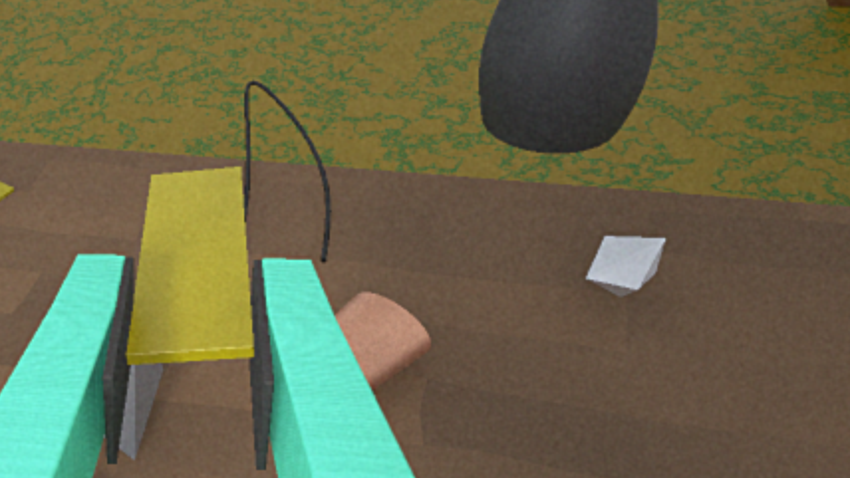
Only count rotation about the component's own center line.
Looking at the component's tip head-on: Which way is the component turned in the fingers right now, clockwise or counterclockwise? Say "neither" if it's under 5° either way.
clockwise
